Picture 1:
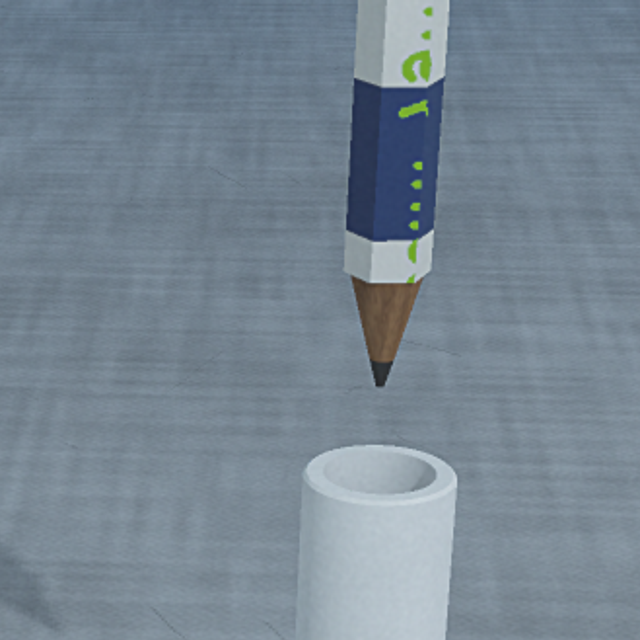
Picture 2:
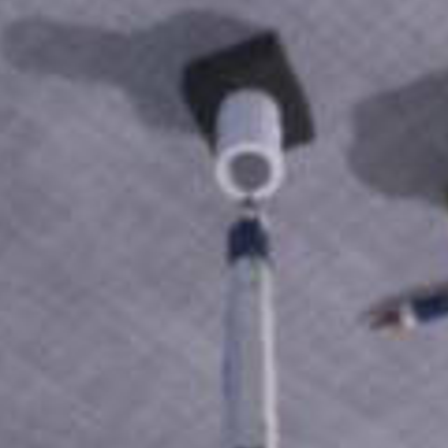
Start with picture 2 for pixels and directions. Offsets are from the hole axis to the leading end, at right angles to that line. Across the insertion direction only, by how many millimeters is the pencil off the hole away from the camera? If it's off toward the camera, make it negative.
+1 mm
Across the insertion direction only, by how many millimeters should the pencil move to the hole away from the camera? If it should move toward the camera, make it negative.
-1 mm
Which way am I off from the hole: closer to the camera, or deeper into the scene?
Deeper into the scene.
